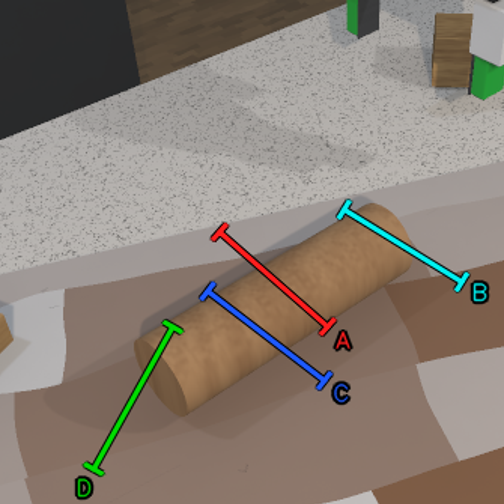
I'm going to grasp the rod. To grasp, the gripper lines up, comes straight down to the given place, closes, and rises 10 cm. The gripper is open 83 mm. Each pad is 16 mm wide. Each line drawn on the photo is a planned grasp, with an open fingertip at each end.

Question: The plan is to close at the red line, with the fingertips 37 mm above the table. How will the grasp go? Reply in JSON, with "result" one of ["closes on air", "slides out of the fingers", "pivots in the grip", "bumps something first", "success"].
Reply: {"result": "slides out of the fingers"}
